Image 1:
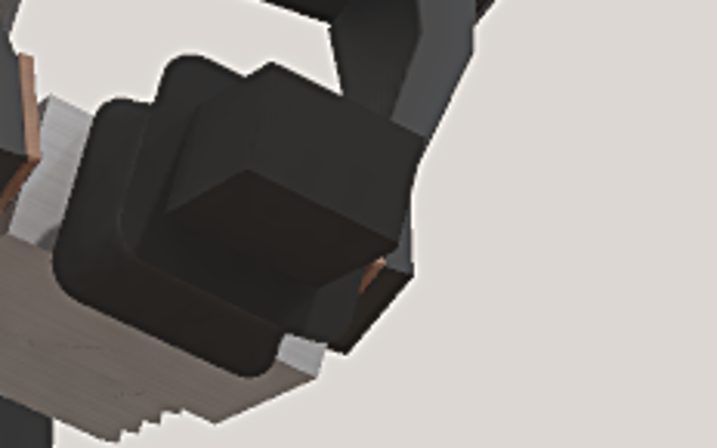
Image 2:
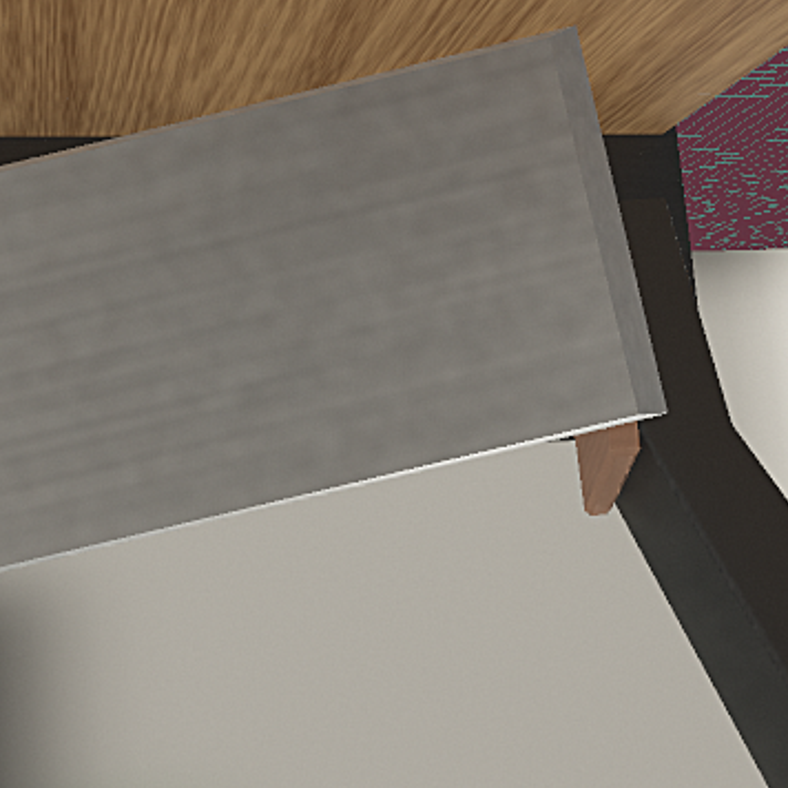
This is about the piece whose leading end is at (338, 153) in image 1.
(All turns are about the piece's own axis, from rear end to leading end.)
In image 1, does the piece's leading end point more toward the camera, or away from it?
Toward
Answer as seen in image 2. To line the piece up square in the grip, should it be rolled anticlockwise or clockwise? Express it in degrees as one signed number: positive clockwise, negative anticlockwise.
9
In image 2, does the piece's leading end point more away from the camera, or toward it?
Away
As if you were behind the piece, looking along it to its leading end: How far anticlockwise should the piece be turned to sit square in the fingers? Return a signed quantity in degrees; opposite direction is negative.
-9
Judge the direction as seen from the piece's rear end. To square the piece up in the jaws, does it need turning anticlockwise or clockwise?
Clockwise
